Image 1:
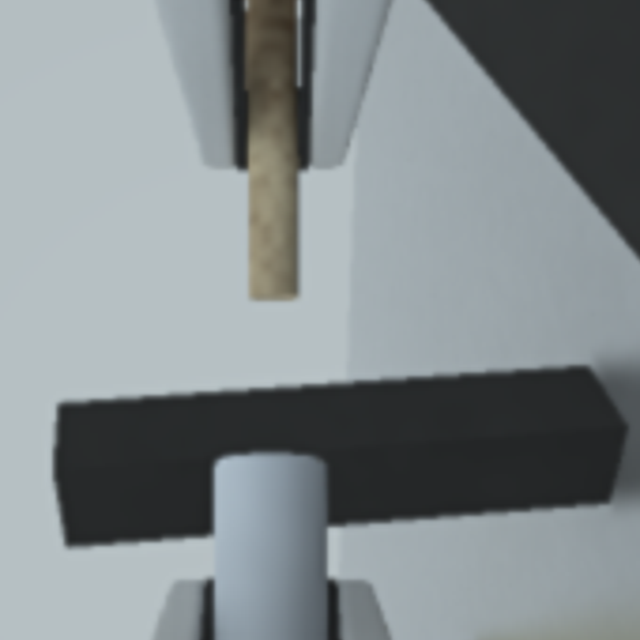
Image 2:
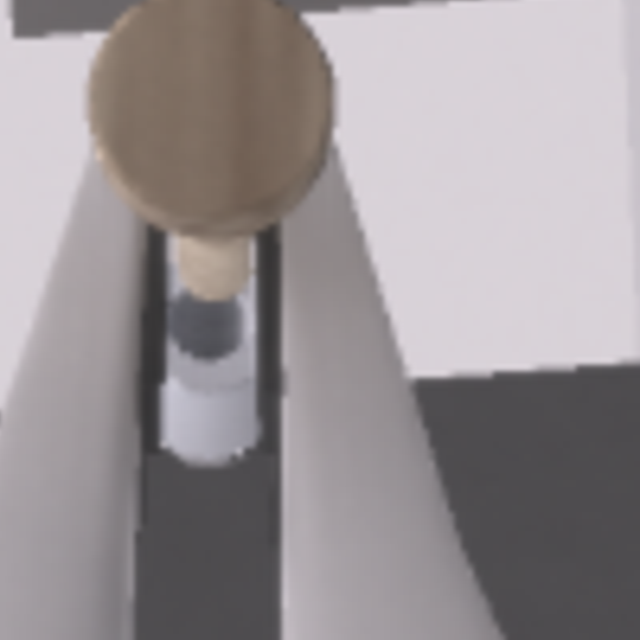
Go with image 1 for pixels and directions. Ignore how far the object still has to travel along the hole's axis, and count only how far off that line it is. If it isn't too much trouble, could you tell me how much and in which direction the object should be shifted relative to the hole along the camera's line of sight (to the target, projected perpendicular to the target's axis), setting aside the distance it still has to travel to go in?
2 mm away from the camera
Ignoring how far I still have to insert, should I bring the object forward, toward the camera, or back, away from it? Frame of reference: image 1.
I should bring it back.
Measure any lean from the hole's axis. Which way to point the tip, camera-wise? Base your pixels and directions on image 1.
Toward the camera.
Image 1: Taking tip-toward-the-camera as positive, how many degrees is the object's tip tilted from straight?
-8 degrees
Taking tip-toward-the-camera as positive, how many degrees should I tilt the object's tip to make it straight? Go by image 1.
8 degrees
